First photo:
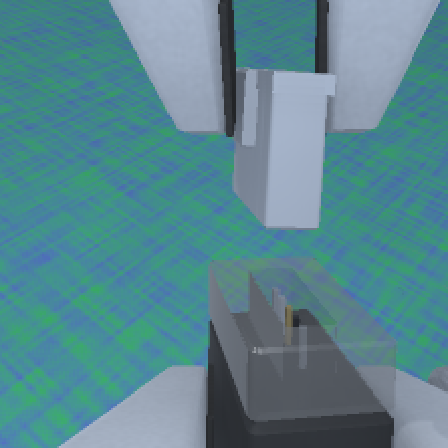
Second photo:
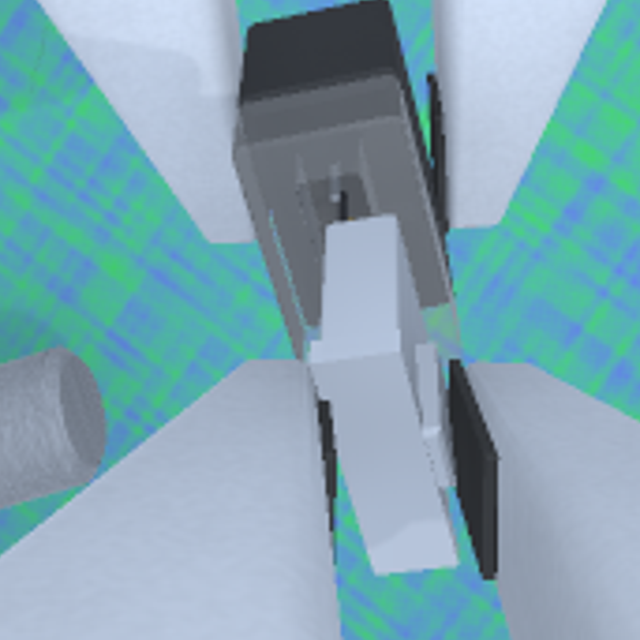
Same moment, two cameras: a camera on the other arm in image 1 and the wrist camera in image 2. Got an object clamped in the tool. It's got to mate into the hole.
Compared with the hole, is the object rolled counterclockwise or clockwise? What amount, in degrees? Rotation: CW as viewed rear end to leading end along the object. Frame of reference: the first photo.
0°
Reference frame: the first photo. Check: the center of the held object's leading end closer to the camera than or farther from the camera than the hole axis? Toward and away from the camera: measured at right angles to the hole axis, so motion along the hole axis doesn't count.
closer
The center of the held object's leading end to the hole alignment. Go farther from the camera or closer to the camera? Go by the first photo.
farther
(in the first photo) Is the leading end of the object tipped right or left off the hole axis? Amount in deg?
left, 2°
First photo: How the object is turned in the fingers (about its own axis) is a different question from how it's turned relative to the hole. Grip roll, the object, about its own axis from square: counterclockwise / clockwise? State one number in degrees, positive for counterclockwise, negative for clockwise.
15
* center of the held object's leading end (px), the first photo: (270, 208)
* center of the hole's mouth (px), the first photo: (288, 294)
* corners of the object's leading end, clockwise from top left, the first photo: (231, 191), (275, 192), (320, 230), (264, 230)
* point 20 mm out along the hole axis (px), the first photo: (292, 126)
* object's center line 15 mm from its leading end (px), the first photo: (279, 72)
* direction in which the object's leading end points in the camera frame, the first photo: [-0.06, 1.00, 0.07]
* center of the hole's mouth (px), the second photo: (351, 262)
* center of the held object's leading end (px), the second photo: (385, 309)
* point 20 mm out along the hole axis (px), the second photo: (357, 442)
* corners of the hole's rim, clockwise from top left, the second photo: (294, 185), (360, 172), (405, 336), (343, 347)
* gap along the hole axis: 11 mm
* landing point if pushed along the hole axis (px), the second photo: (379, 219)
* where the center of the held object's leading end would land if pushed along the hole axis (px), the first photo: (268, 308)
